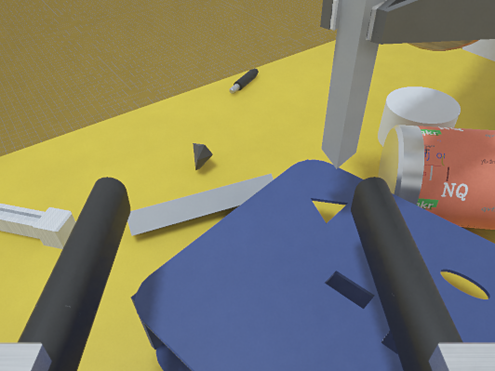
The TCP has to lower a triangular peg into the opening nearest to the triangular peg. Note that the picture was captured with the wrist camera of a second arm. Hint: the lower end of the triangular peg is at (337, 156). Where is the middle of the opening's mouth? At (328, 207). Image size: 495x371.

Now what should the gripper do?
It's lined up and straight, so slide it straight in.
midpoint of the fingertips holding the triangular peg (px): (351, 19)
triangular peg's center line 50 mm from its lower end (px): (358, 37)
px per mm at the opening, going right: 2.1
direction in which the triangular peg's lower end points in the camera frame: [0.03, 0.70, 0.71]
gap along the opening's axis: 3.02 cm
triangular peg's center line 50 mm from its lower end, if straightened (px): (358, 37)
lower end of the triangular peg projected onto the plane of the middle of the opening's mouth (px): (329, 207)
